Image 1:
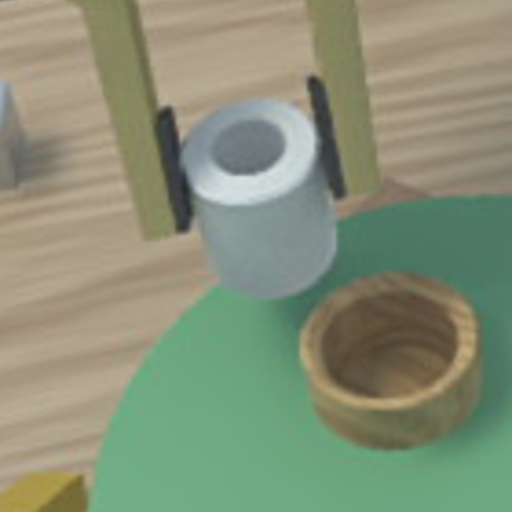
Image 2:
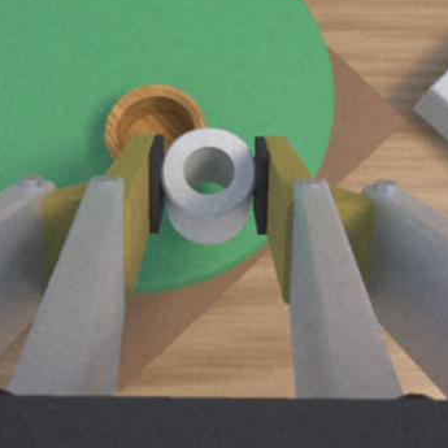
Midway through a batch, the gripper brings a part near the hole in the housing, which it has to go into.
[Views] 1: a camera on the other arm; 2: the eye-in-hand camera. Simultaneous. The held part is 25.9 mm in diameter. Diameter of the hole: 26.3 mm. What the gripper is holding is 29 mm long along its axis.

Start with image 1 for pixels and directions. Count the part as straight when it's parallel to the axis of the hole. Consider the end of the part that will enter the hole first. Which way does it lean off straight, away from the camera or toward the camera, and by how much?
Away from the camera, 5.6°
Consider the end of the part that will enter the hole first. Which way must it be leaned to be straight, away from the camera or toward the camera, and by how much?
Toward the camera, 5.6°
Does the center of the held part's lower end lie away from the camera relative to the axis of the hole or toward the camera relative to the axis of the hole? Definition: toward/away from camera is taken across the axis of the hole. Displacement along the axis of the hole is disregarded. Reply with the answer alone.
Away
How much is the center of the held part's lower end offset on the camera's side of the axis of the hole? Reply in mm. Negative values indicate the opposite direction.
-24.8
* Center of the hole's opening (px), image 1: x=388, y=336
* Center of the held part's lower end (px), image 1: x=271, y=245
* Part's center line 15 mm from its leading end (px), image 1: x=260, y=196
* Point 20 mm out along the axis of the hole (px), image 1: x=376, y=263
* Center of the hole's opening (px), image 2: x=155, y=130
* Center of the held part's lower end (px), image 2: x=208, y=203
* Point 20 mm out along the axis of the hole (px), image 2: x=149, y=108
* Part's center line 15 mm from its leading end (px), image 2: x=208, y=187
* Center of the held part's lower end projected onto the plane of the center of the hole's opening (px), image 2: x=208, y=206
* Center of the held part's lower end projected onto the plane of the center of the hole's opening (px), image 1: x=275, y=261
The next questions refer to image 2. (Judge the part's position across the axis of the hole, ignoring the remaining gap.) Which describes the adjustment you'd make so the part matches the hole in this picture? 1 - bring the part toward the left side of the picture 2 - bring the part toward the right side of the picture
1
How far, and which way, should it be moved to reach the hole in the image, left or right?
13.2 mm left
